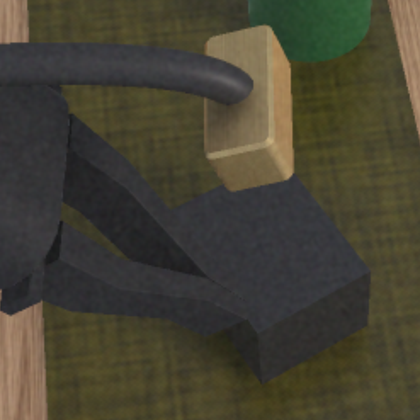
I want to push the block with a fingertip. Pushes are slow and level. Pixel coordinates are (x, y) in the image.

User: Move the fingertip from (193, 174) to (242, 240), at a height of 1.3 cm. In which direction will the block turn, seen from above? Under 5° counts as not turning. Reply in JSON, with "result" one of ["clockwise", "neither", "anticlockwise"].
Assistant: {"result": "neither"}
